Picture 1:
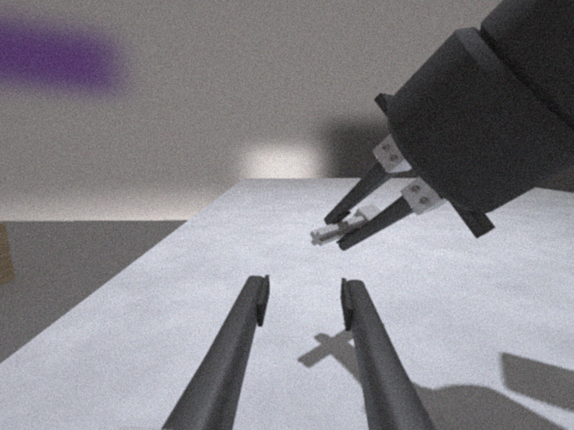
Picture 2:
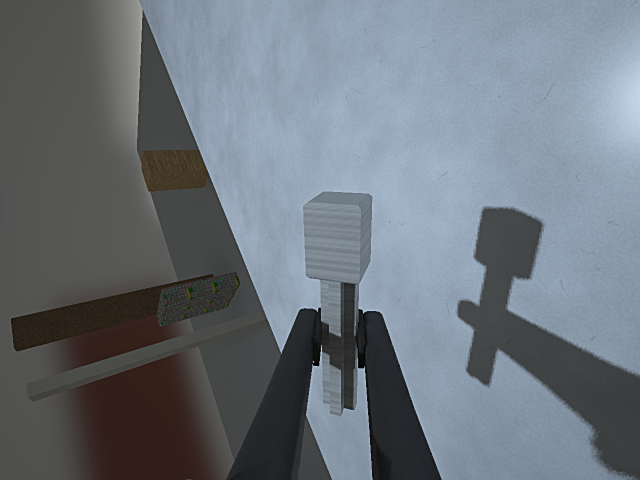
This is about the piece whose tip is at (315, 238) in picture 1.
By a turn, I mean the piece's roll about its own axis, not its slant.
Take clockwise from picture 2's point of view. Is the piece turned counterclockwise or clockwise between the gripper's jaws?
Clockwise
